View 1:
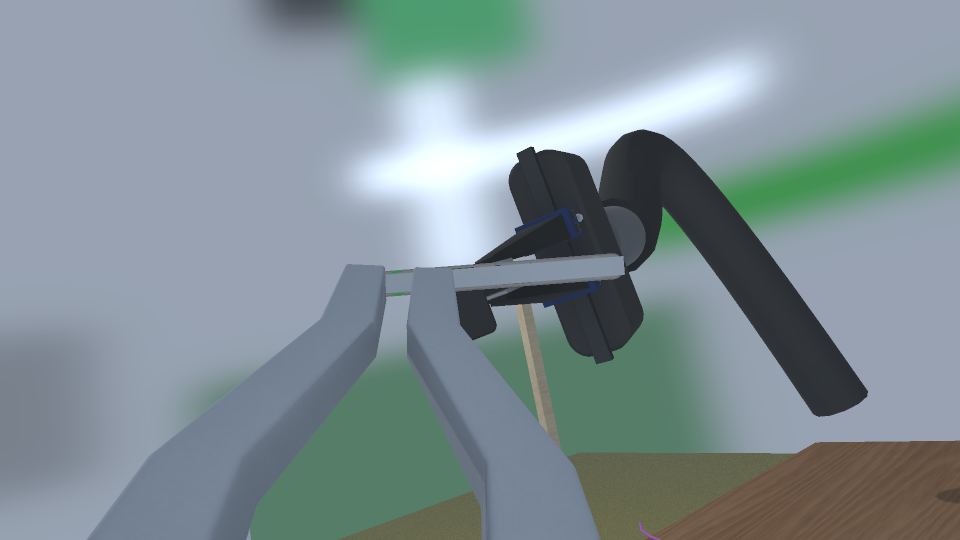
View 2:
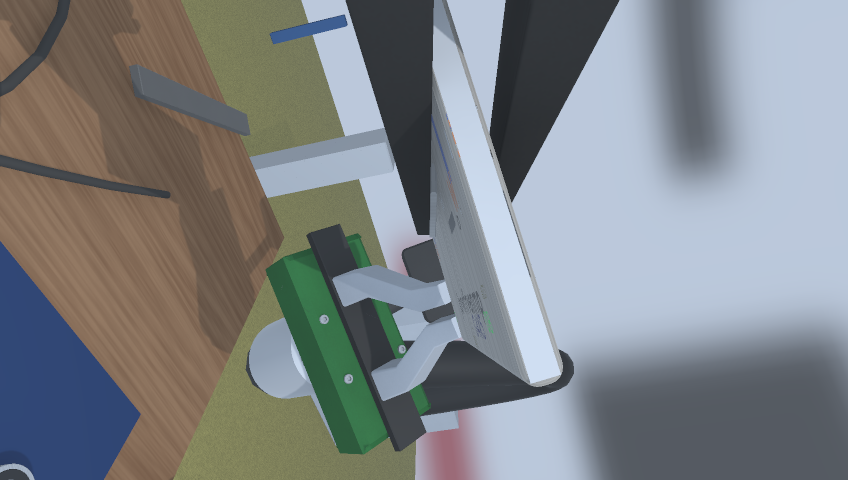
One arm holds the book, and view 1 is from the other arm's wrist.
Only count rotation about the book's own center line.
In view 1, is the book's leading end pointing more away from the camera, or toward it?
Toward
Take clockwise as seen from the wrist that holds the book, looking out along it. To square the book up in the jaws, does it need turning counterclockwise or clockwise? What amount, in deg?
16° clockwise
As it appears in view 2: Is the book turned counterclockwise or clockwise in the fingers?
Counterclockwise
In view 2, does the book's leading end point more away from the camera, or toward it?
Away
